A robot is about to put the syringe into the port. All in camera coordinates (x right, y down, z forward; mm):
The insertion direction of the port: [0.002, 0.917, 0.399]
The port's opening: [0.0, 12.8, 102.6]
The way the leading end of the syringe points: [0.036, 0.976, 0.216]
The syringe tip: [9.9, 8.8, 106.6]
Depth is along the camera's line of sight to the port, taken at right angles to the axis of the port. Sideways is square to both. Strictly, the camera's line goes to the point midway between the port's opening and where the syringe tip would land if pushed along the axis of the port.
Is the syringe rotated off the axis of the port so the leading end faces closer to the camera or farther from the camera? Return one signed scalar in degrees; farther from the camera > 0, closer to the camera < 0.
-11
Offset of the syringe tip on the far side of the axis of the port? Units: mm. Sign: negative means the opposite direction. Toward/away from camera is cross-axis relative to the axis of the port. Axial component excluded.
+5.7
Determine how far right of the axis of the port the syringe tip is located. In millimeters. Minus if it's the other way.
+9.6
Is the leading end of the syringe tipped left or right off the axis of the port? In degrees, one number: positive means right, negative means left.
+3
